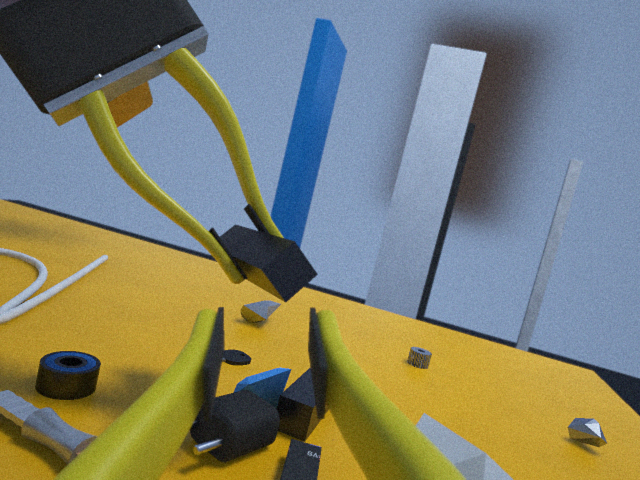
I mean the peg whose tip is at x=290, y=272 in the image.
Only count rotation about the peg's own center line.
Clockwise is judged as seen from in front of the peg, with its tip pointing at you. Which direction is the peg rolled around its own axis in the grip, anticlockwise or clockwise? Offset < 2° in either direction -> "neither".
anticlockwise
